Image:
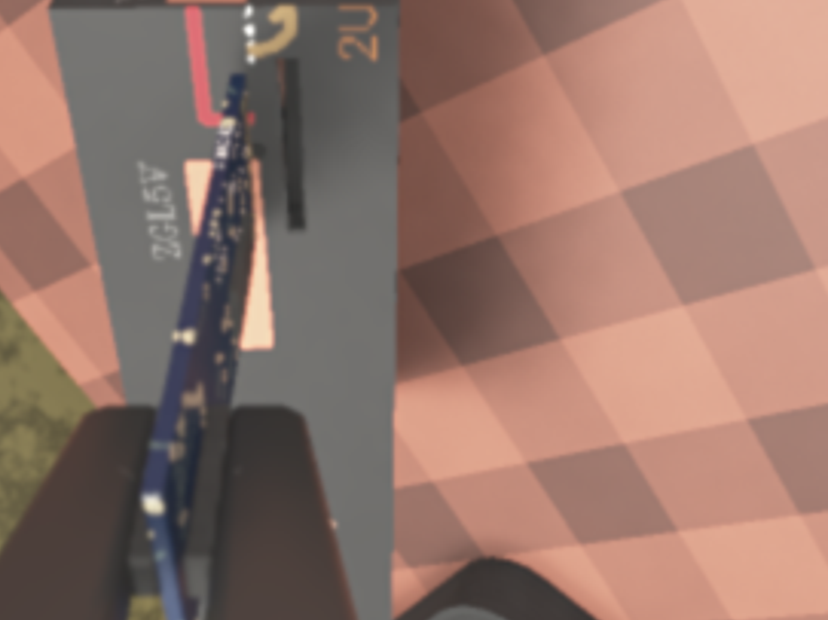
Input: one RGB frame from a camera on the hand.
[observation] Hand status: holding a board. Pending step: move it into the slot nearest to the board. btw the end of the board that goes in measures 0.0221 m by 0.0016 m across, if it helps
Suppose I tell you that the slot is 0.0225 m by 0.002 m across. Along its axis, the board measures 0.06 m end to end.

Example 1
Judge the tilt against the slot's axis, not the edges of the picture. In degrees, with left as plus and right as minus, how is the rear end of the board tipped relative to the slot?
+2°

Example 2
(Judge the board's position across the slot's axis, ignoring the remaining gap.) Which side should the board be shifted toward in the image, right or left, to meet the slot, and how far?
Right, 5 mm

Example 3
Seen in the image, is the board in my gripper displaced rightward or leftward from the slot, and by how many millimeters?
Leftward, 5 mm

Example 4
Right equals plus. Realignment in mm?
5 mm

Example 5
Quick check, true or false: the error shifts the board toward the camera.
False

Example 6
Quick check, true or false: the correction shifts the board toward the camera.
True

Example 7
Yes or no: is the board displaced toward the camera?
No

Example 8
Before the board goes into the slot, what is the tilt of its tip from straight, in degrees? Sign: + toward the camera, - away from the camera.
+2°

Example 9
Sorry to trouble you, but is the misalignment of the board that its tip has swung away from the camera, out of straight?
No

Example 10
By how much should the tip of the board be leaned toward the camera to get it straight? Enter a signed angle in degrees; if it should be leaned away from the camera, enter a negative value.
-2°
